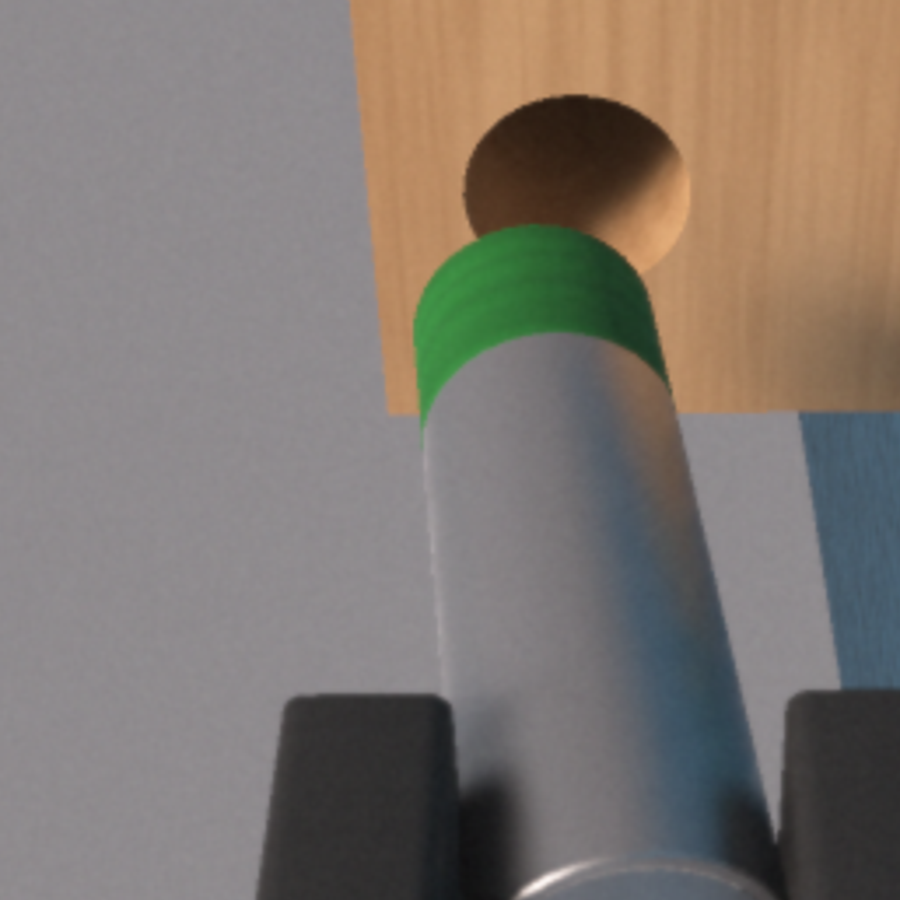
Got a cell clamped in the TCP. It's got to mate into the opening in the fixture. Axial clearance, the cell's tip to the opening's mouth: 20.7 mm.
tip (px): (533, 327)
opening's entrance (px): (576, 195)
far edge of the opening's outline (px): (573, 290)
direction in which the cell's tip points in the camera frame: [-0.13, -0.64, 0.75]
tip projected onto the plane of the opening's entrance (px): (538, 182)
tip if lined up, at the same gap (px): (574, 340)

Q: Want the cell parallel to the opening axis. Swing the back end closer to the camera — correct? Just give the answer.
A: no

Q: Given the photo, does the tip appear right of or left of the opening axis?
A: left

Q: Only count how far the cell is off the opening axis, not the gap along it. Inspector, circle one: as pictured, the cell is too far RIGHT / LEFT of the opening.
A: Left

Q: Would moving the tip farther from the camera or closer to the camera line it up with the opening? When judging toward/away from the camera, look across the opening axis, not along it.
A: farther

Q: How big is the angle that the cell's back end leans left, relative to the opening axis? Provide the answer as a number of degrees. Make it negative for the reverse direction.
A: -6
